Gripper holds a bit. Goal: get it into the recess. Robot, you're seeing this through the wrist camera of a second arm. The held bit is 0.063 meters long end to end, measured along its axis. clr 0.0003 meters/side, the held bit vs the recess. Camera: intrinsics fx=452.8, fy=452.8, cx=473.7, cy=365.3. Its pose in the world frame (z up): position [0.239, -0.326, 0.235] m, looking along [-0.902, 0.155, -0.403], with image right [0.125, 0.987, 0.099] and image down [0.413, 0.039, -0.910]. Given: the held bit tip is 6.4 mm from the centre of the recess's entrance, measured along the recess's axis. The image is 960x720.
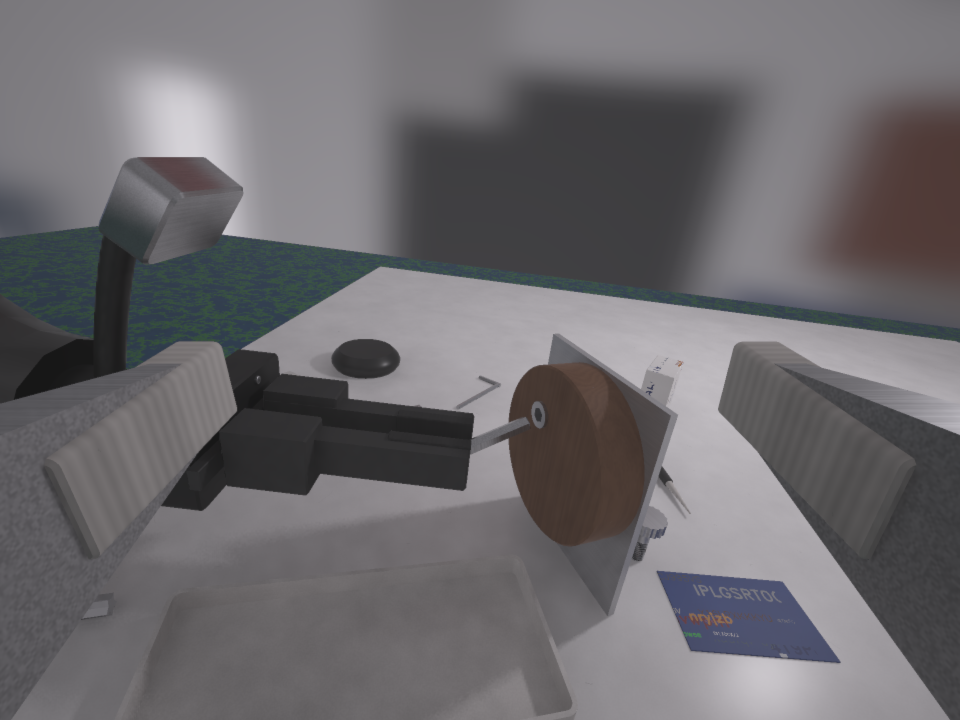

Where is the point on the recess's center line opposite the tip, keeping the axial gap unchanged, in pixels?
(528, 415)
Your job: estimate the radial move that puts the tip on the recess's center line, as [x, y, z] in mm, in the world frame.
[0.2, 0.0, 4.7]
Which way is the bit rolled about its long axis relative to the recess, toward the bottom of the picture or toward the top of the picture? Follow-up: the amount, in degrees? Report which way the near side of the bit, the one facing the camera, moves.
Unclear from this view: probably between 13° up and 18° down. A closer look or another angle would help.
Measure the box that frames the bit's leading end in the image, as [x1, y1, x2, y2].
[524, 417, 530, 427]
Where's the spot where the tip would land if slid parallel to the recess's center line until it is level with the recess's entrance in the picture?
(536, 421)
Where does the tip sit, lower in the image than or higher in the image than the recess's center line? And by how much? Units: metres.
0.004 m lower
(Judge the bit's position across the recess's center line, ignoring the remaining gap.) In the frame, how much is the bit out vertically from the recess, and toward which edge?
4 mm, toward the bottom edge
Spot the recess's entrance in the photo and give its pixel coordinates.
(538, 414)
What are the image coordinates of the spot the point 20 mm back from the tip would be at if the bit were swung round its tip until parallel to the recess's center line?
(497, 426)
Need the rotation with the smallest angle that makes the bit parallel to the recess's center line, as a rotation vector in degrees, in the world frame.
[-16, -4, -2]
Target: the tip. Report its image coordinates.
(527, 422)
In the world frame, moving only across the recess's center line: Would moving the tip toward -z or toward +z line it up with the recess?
+z
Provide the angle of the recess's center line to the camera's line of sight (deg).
61
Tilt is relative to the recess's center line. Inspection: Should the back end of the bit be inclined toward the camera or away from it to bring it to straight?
The back end should be inclined 8° toward the camera.
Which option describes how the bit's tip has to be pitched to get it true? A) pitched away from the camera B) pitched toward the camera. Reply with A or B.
A
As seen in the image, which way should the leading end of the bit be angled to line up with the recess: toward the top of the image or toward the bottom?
bottom
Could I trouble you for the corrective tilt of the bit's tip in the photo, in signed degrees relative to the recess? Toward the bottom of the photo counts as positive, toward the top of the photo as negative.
+15°
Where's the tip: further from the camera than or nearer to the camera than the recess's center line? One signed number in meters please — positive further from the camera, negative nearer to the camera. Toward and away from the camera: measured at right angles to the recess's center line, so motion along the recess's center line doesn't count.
0.003
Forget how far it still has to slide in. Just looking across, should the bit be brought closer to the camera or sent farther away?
closer
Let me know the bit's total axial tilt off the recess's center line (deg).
17
